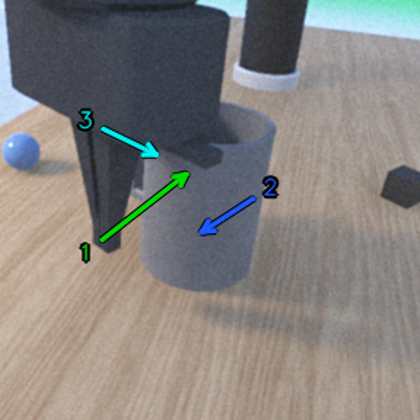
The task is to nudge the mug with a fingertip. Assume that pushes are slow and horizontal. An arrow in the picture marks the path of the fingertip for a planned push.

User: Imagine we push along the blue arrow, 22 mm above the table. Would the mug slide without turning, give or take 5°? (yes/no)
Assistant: no

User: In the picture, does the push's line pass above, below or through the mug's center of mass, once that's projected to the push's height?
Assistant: Below it

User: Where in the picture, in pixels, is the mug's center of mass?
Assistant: (193, 196)

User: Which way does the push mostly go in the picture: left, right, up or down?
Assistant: left

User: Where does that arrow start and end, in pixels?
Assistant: From (253, 198) to (201, 232)
